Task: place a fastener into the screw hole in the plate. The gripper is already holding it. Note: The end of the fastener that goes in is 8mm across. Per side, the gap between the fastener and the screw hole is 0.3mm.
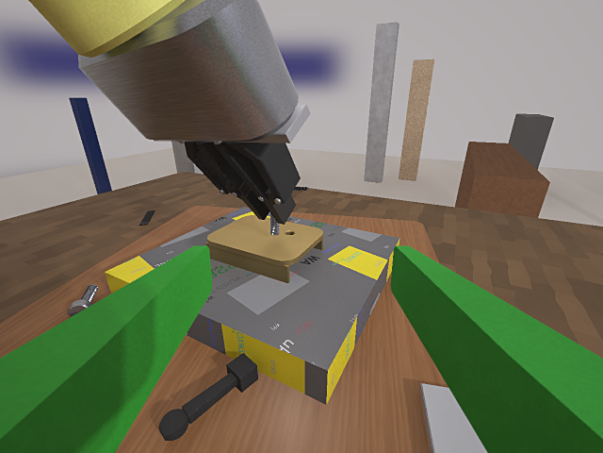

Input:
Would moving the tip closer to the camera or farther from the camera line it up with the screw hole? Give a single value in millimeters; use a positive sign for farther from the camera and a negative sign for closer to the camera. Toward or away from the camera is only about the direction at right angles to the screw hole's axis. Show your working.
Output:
Tip at (275, 233), screw hole at (289, 232)
Gap along the axis ≈ 4.9 mm
Pushed straight in, it lands at (275, 238)
Its miss has a component of 5.4 px closer to the camera
Scale that way ≈ 0.48 px/mm
Offset = 5.4 / 0.48 = 11.3 mm
=> 11.3
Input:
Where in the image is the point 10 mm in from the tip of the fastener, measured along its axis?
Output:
(275, 223)
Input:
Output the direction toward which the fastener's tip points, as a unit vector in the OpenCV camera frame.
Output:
[-0.04, 0.90, 0.44]
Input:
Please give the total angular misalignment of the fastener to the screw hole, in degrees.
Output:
4°
